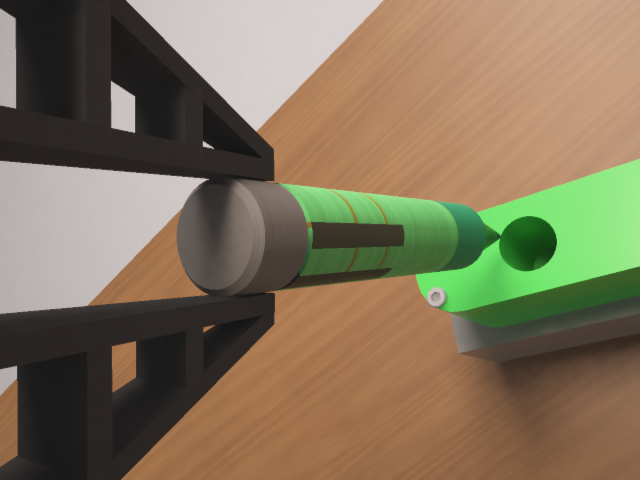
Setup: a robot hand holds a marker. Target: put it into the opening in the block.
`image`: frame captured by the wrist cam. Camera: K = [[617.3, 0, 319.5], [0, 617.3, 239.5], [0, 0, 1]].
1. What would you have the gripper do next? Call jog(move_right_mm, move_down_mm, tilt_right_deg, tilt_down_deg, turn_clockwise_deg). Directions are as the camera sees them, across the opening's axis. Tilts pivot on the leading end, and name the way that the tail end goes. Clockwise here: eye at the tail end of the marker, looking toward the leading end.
jog(5.1, 0.5, 3, -14, 0)
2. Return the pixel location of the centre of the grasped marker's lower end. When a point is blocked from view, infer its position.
[498, 236]
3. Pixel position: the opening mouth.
[527, 243]
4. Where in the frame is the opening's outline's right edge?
[556, 239]
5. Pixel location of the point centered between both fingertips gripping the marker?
[261, 236]
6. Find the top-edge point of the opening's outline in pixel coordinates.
[524, 216]
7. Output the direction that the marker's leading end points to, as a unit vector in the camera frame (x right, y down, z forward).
[0.57, -0.01, 0.82]
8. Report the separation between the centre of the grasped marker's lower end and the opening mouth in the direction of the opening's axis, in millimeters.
9.5 mm
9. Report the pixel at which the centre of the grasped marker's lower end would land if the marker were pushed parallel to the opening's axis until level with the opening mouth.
[508, 244]
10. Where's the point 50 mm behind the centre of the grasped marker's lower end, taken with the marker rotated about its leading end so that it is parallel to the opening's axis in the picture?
[420, 177]
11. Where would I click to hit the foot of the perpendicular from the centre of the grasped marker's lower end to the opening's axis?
[517, 235]
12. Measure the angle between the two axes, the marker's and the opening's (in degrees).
14°
